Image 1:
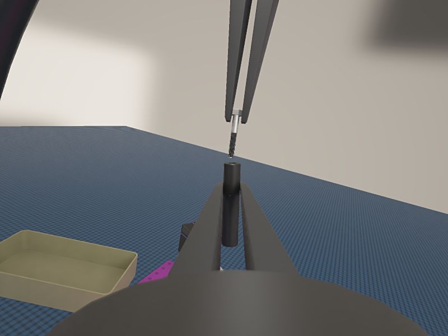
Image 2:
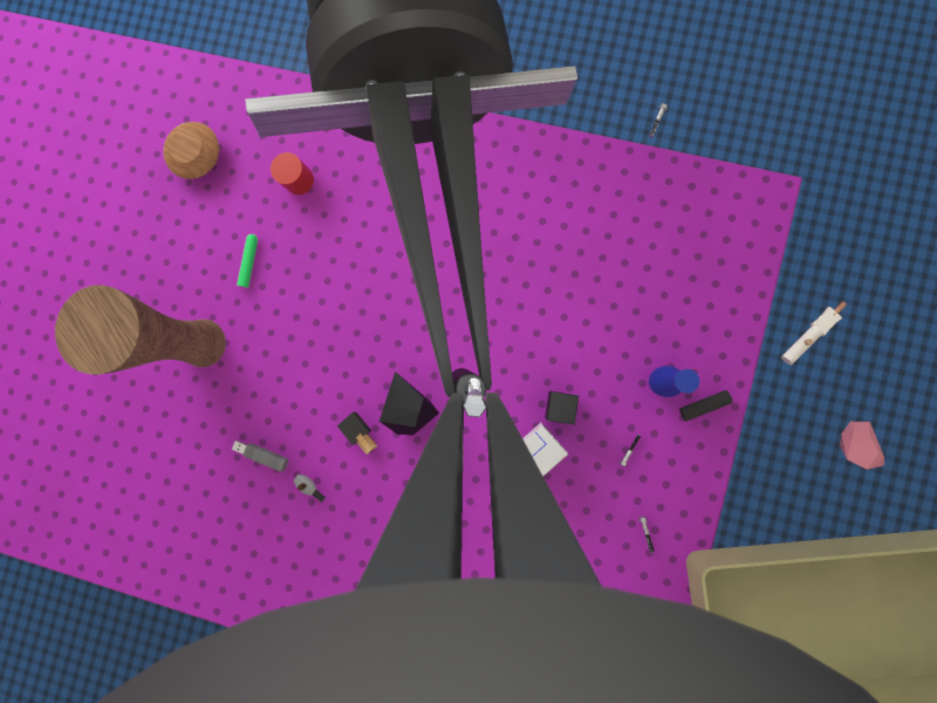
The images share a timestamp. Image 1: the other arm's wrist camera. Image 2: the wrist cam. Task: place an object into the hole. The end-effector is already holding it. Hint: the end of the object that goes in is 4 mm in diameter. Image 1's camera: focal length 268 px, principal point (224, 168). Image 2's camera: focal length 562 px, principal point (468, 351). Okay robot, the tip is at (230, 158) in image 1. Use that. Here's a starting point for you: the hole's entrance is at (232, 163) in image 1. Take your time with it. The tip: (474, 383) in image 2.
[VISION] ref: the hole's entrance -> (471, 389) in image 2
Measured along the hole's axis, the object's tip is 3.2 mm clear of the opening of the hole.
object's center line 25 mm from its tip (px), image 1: (236, 116)
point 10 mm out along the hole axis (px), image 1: (232, 146)
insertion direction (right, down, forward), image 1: [-0.03, 0.99, 0.15]
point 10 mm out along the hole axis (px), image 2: (473, 391)
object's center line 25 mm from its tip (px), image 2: (474, 402)
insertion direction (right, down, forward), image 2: [-0.07, -0.01, 1.00]
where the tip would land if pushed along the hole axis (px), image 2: (473, 383)
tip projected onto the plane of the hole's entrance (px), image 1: (230, 163)
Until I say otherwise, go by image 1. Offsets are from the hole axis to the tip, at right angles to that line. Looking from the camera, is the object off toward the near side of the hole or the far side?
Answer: Near side
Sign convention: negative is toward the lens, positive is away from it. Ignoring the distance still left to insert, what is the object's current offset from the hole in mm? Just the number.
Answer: -2
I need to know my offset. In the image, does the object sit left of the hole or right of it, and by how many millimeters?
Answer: Left of it, 1 mm
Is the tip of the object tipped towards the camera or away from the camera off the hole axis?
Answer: towards
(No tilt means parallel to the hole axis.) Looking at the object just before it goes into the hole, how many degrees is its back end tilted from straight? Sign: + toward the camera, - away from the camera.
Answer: -8.5°
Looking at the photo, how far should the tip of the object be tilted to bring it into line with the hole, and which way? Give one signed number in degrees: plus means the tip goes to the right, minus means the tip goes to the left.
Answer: 5.9°
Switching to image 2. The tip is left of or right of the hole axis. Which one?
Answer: right
